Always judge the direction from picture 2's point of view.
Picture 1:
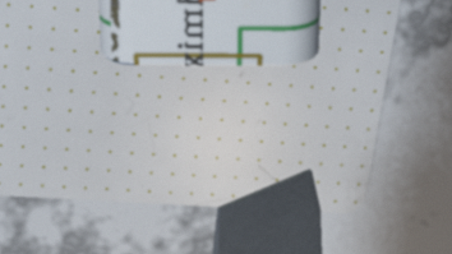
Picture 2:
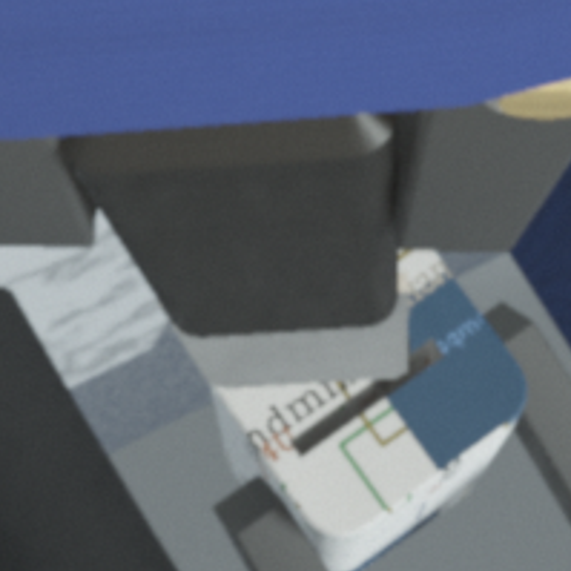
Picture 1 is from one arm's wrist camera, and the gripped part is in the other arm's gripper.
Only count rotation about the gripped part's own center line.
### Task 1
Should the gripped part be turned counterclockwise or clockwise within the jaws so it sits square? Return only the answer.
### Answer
Clockwise
